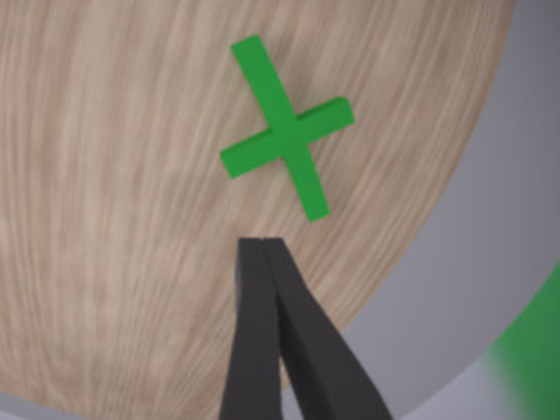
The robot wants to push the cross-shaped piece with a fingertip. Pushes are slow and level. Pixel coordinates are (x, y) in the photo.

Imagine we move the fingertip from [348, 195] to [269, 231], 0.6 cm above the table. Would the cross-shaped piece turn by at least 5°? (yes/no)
yes
